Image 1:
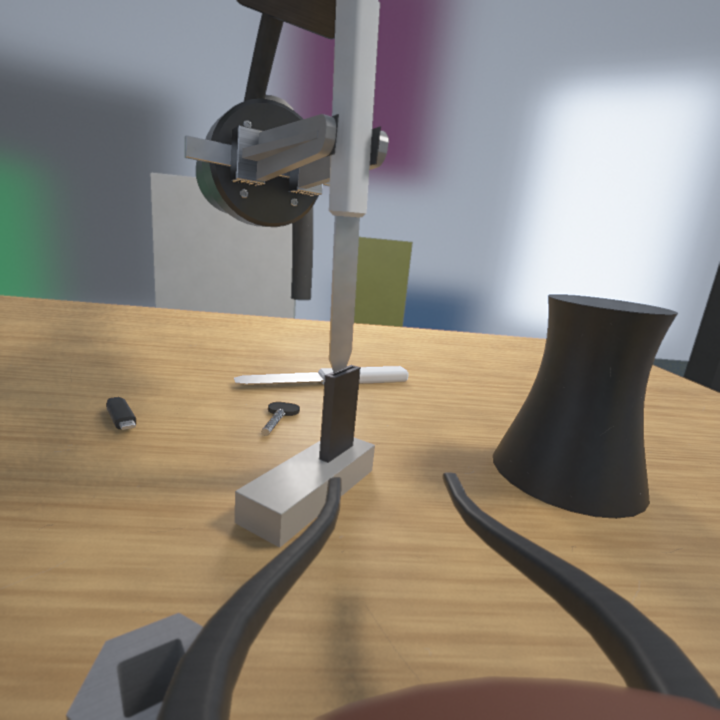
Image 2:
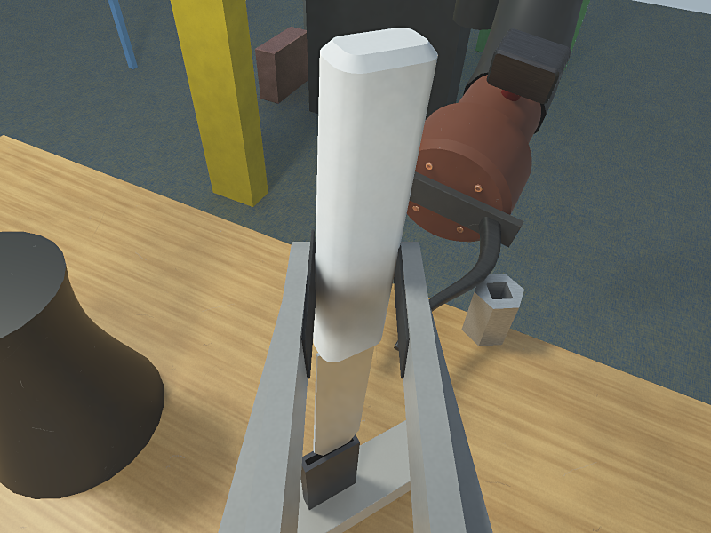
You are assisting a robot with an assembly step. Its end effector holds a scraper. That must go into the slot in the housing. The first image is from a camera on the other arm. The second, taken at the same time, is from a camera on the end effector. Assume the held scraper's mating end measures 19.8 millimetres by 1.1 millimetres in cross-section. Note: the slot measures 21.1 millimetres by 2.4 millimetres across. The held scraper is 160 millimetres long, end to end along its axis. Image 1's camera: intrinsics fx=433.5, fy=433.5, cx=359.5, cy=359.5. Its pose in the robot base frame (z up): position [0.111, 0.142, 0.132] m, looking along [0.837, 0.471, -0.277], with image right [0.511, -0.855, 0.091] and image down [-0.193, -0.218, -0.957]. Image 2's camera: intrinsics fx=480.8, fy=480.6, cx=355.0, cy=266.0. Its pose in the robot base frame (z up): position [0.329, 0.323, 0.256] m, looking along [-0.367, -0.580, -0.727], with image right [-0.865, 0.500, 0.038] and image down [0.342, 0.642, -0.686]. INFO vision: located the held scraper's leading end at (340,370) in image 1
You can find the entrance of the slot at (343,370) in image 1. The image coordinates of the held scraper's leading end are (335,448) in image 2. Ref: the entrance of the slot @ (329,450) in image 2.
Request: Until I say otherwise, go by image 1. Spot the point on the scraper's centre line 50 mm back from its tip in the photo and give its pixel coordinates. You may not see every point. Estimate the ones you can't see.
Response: (345,270)
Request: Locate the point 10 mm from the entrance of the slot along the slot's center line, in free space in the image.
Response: (345,352)
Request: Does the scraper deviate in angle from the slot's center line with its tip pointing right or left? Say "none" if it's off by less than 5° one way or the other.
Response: none
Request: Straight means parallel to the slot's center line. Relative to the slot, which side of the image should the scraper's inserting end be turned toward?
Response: Left
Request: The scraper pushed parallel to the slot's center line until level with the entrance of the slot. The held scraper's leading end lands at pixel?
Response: (339,371)
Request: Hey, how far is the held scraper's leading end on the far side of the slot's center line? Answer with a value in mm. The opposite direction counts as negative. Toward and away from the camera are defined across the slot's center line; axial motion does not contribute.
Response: -2
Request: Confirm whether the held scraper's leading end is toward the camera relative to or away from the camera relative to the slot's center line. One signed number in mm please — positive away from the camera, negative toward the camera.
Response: -2
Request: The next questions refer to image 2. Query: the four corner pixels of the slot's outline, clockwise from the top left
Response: (304,460), (351,435), (353,440), (307,465)
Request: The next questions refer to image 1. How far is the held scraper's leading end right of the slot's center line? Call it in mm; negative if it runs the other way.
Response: -2
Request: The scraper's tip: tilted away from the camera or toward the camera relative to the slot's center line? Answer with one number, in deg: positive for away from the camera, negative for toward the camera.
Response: 1
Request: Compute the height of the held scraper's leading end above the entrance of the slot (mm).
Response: 1 mm
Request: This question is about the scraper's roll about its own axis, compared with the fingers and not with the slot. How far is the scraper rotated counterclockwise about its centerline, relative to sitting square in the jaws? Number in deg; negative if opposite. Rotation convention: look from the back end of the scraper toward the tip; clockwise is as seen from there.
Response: 30
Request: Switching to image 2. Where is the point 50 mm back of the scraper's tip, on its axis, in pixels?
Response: (342,384)
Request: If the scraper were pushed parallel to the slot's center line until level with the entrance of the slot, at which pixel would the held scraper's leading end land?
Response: (335,449)
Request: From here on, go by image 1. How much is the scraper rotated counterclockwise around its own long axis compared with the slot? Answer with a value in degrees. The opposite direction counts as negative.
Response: 0
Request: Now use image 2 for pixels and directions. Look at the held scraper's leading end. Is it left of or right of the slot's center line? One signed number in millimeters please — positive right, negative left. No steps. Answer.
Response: 2
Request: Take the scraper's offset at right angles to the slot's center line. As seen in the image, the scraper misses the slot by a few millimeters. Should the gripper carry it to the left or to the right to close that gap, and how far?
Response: To the left, 2 mm
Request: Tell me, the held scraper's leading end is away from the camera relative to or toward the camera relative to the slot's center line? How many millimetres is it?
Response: 0 mm
